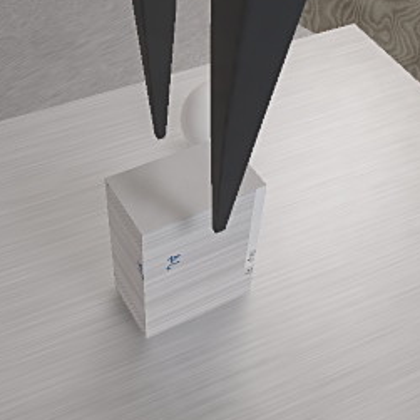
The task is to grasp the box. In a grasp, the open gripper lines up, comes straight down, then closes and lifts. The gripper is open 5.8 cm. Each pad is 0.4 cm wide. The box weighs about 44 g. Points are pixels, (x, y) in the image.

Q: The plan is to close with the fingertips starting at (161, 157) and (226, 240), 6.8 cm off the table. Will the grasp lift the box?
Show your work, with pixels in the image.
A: Way in: clear.
The fingers overlap it by 1.2 cm from their tips.
Width at the pads: 3.6 cm
Once gripped, the pads press on it head-on.
Weight: about 44 g
Center of mass: (183, 240), 0.4 cm horizontally from the middle of where it's gripped
The pads can hold that.
Answer: Yes
